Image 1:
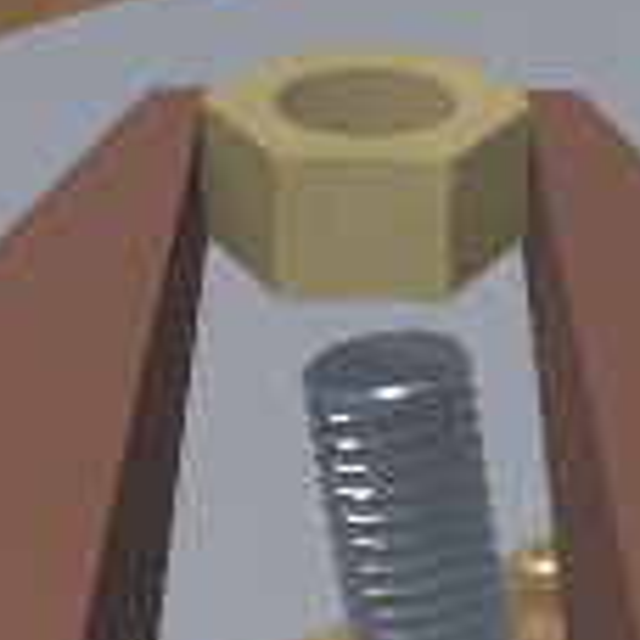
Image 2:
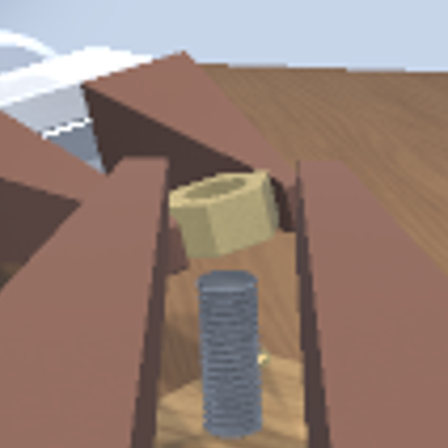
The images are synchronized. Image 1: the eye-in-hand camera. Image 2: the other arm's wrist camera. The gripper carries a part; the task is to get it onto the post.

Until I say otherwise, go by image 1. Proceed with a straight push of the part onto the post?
Not yet. Swing the part's tail end 8.9° left and 7.2° to the far side, pivoting on its leading end. Shift the part 1.5 mm to the near side. Then guide it straight on.
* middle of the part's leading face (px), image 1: (365, 239)
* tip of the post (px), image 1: (384, 359)
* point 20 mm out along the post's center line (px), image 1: (338, 82)
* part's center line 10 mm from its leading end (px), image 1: (366, 103)
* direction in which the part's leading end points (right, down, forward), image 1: [-0.01, 0.91, 0.42]
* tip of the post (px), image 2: (226, 278)
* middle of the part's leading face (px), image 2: (228, 239)
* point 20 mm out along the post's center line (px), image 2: (222, 179)
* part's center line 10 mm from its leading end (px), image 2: (215, 189)
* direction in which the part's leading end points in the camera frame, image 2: [0.23, 0.93, 0.27]
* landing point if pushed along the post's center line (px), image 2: (230, 280)
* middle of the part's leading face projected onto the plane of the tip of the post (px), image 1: (383, 351)
